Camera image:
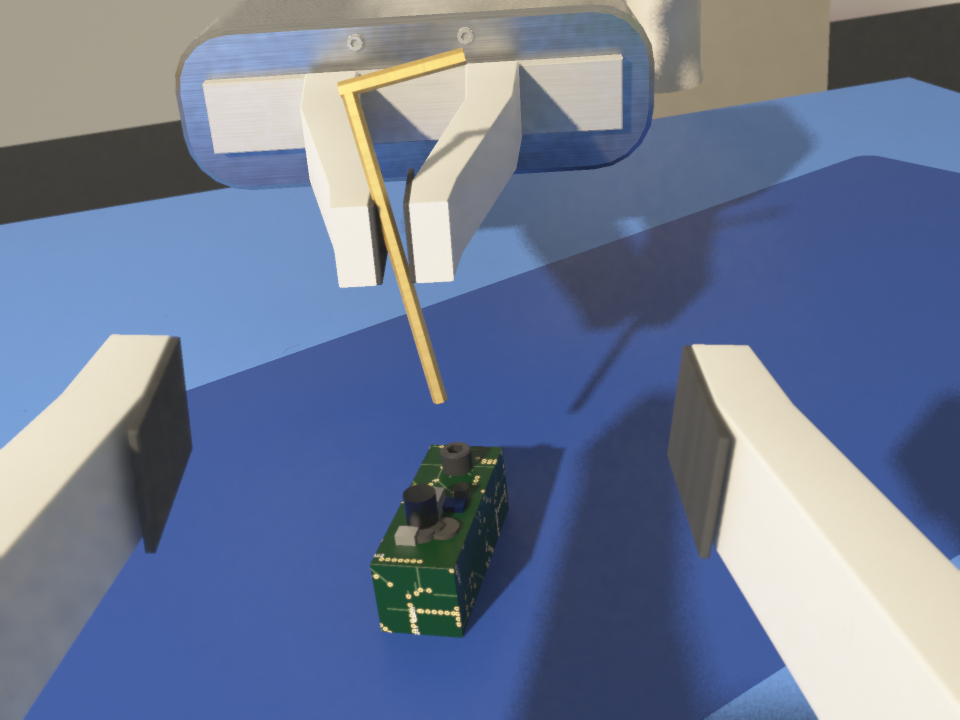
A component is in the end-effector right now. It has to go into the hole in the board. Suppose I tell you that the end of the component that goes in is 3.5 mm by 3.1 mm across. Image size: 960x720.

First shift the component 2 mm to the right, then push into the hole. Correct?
No. Swing the component's upper end 9° to the right and 8° toward the viewer, pivoting on its tip. Twist it 13° clockwise, as seen from its upper end. Then make that move, and guide it straight in.
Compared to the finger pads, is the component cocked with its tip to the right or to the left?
right
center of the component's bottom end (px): (440, 401)
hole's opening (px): (455, 448)
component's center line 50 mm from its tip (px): (379, 194)
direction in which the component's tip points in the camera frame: [0.26, 0.92, 0.31]
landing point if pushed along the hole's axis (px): (447, 450)
